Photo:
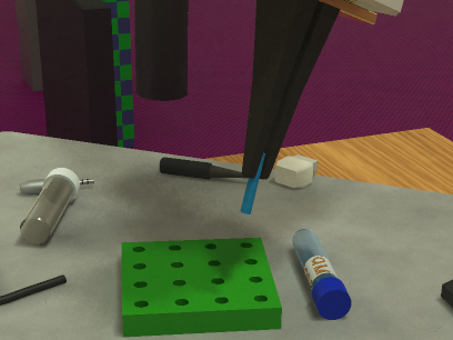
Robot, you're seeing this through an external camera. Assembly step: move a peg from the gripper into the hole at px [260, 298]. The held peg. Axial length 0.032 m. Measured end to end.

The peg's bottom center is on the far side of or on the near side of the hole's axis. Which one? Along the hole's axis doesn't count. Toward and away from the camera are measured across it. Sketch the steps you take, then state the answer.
Bottom at [245, 213], hole at [260, 298]
Gap along the axis ≈ 48.5 mm
Pushed straight in, it lands at [243, 294]
Its miss has a component of 3.0 px to the far side
Scale that way ≈ 0.93 px/mm
Offset = 3.0 / 0.93 = 3.2 mm
=> Far side

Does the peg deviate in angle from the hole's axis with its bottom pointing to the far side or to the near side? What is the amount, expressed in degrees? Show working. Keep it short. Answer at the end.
If it were straight, the peg would be seen about 65° from end-on
It's seen about 82° from end-on
Its top leans 82 - 65 = 17° to the far side, so its bottom points to the near side
=> 17° to the near side

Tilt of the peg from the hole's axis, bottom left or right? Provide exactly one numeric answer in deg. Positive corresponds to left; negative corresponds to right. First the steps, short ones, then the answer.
Bottom at [245, 213]
10 mm back along its center line: [249, 194]
If it were straight, that would be at [245, 195]
The difference has a component of 4.3 px right
At about 1.96 px/mm, that's 4.3 / 1.96 = 2.2 mm
Its top leans asin(2.2 / 10) = 13° that way, so its bottom points left
=> 13

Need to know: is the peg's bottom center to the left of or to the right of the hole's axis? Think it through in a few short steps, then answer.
Bottom at [245, 213], hole at [260, 298]
Gap along the axis ≈ 48.5 mm
Pushed straight in, it lands at [243, 294]
Its miss has a component of 17.2 px left
Scale that way ≈ 1.86 px/mm
Offset = 17.2 / 1.86 = 9.2 mm
=> Left
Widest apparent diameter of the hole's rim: 14 px
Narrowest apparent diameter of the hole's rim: 7 px
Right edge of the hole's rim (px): [267, 298]
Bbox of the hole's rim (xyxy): [254, 294, 267, 301]
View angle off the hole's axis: 60°
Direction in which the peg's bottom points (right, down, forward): [-0.25, 0.95, 0.19]
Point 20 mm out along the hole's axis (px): [261, 265]
